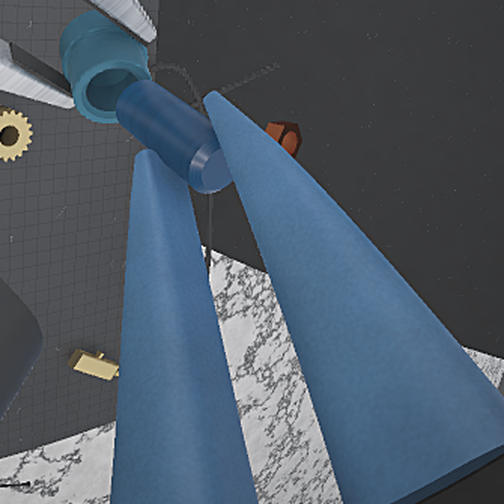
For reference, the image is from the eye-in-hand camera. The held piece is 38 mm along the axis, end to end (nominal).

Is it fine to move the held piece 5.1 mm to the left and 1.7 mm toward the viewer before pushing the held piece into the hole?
Not yet. Swing the held piece's tail end 19.4 degrees to the left and 10.0 degrees away from the viewer, pivoting on its leading end. Then make that move, and guide it straight in.
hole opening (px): [113, 93]
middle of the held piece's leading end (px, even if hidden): [136, 102]
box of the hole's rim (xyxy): [86, 71, 140, 114]
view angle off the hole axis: 39.7 degrees
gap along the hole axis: 4.2 mm
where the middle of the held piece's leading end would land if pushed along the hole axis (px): [133, 93]
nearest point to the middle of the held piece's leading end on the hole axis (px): [116, 103]
